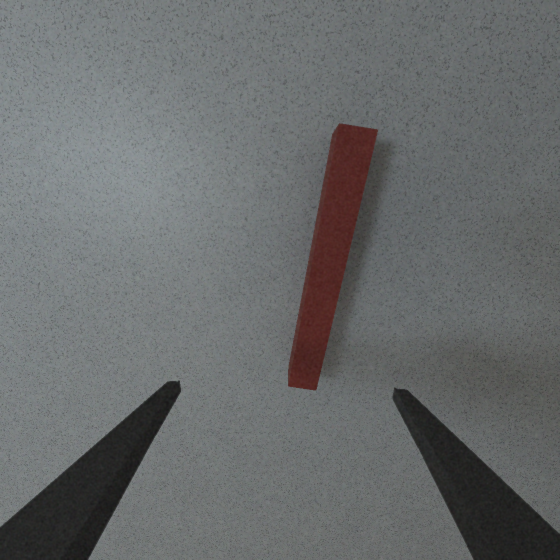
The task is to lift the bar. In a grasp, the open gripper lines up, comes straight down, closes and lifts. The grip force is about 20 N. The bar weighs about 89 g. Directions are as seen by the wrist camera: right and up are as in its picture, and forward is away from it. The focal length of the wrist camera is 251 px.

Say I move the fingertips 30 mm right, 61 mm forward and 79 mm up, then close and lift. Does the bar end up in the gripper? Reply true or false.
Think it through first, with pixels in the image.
Open fingertips: (254, 241) and (395, 244)
Their height above the table: 6 mm
Way in: clear.
The fingers overlap it by 19 mm from their tips.
Width at the pads: 22 mm
Once gripped, the pads press on it about 5° from head-on.
Weight: about 89 g
Center of mass: (323, 274), 22 mm horizontally from the middle of where it's gripped
The pads can hold that.
Answer: true

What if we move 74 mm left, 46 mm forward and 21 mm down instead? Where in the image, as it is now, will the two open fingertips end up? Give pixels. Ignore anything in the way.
(96, 387) and (248, 393)

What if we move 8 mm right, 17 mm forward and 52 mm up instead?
(208, 278) and (394, 282)
